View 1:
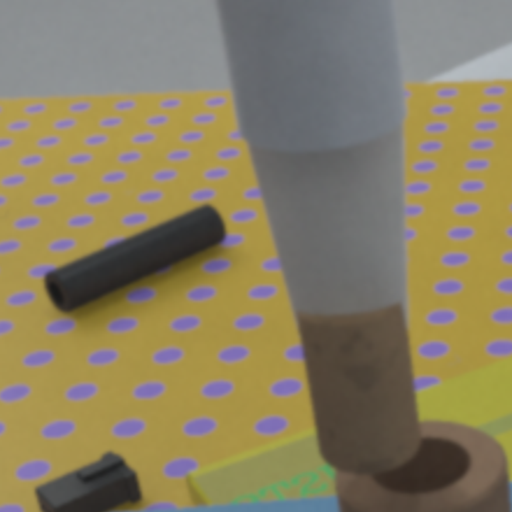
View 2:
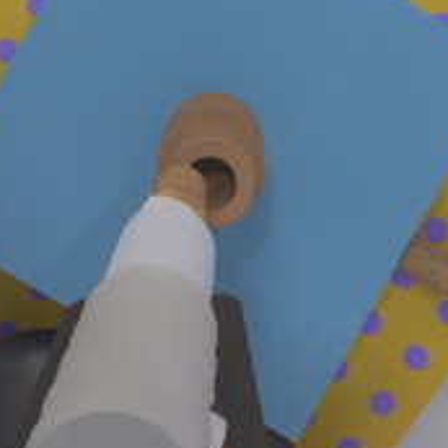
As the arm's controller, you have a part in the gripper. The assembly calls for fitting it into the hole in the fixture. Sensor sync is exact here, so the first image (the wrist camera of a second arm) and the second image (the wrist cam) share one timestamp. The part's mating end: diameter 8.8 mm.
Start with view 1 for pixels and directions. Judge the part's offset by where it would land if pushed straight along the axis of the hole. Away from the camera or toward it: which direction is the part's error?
Toward the camera.

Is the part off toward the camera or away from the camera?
toward the camera

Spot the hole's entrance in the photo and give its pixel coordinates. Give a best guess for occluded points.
(420, 464)

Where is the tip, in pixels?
(370, 446)

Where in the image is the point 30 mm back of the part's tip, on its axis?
(322, 113)

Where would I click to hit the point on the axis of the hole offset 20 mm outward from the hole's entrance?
(396, 261)

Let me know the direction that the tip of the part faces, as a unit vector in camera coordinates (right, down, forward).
[0.07, 0.85, 0.52]

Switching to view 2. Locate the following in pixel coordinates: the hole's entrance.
(209, 183)

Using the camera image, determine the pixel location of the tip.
(180, 191)

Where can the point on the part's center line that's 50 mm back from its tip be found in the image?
(152, 316)

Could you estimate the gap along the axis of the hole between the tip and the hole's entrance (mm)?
3.9 mm

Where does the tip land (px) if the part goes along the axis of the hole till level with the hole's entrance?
(181, 185)

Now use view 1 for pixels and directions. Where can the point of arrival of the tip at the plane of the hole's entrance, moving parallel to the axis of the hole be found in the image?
(376, 484)

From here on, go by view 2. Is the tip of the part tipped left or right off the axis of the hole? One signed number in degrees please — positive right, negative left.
0
